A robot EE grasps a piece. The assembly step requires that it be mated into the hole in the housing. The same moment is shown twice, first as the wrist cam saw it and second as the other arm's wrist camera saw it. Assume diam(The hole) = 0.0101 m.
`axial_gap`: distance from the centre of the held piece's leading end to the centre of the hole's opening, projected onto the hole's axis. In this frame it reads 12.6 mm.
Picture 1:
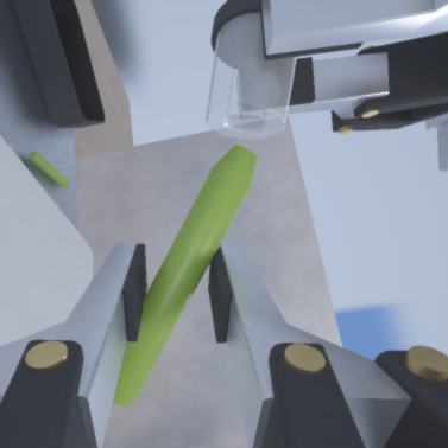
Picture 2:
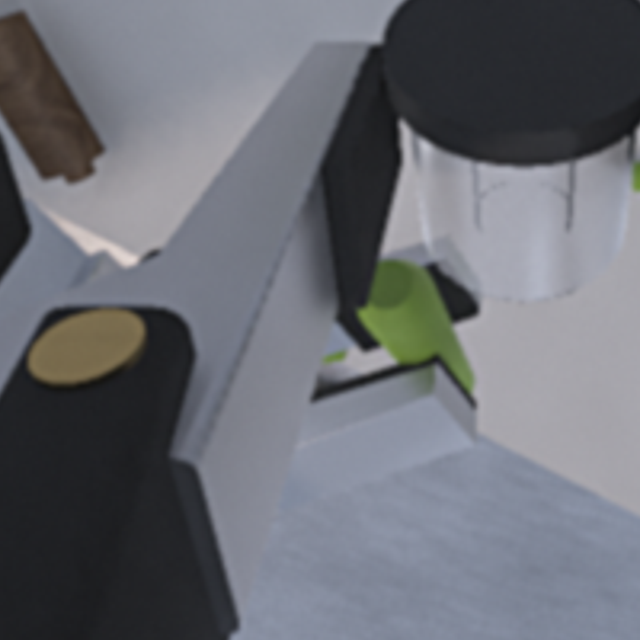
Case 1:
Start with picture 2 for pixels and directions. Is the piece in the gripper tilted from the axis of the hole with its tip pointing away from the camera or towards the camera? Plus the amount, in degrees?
19.7 degrees towards

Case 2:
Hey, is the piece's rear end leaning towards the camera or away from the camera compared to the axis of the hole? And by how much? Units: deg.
19.7 degrees away

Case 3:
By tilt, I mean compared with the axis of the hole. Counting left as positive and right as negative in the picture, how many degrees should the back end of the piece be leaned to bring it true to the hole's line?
4.4°

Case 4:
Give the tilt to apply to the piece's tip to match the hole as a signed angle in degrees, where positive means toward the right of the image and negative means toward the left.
+4.4°
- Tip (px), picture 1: x=244, y=153
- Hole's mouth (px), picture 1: x=244, y=124
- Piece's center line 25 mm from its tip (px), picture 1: x=191, y=253
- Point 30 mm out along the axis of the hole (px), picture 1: x=227, y=236
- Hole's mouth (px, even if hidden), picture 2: x=523, y=220
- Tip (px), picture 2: x=387, y=283
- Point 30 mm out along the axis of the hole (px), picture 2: x=523, y=371
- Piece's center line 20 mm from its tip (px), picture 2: x=413, y=325
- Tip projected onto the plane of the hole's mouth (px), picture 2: x=374, y=212
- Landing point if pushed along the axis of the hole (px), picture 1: x=254, y=93
